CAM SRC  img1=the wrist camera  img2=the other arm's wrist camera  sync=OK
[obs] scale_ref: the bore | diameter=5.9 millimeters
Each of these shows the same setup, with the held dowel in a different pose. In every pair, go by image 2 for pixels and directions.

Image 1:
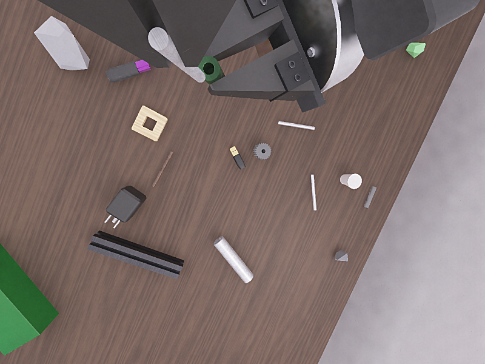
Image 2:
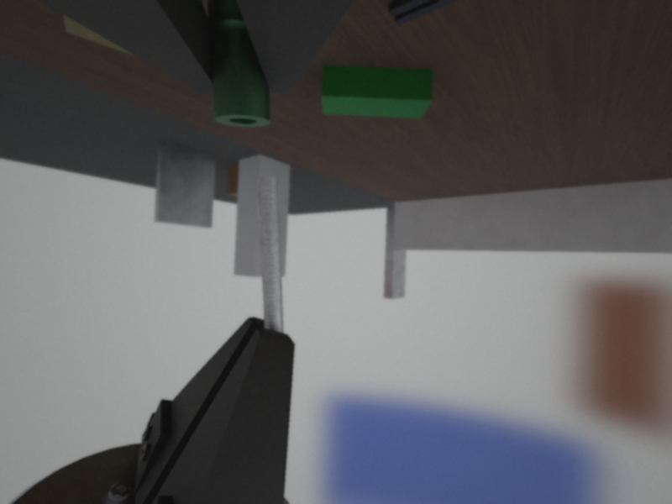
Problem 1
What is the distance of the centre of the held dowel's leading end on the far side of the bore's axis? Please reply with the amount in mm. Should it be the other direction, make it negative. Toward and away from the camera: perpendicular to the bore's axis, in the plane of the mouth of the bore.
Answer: +4
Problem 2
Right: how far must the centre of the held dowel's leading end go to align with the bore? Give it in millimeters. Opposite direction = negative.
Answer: -5
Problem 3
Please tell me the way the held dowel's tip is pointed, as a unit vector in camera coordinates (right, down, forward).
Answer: [0.00, -0.98, -0.18]

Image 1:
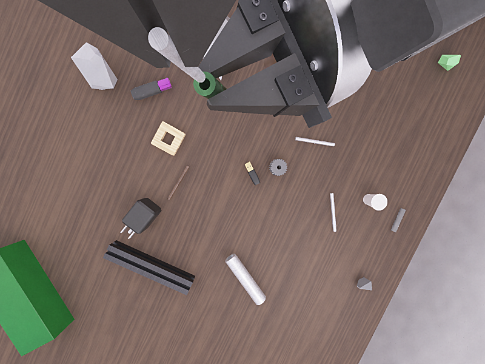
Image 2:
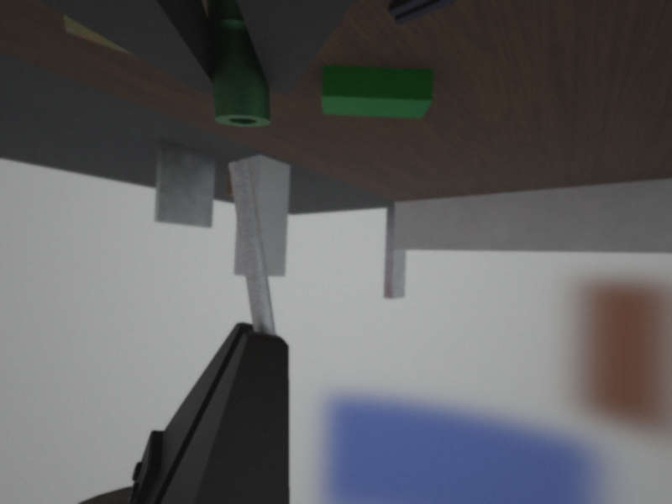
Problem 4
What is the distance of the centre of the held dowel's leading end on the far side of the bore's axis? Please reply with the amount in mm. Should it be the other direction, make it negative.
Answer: -1
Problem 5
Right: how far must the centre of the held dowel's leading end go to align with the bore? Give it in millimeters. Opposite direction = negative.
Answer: +1
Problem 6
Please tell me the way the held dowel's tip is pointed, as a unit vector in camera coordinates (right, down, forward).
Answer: [-0.12, -0.99, -0.10]

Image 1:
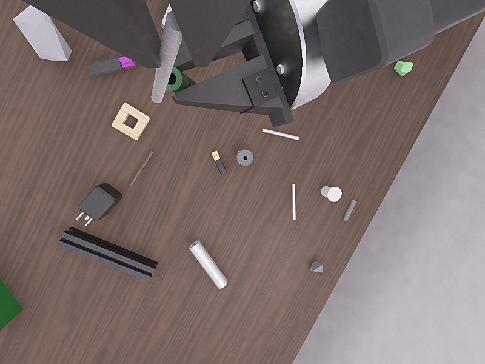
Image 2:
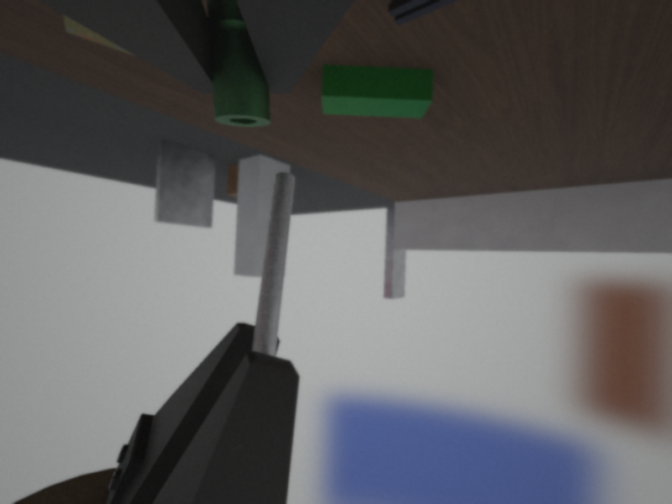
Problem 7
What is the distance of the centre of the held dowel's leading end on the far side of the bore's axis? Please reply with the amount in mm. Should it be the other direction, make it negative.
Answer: +6
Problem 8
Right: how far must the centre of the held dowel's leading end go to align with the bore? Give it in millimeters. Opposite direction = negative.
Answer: -9
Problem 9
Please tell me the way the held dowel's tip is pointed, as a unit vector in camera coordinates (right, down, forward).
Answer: [0.06, -0.94, 0.32]
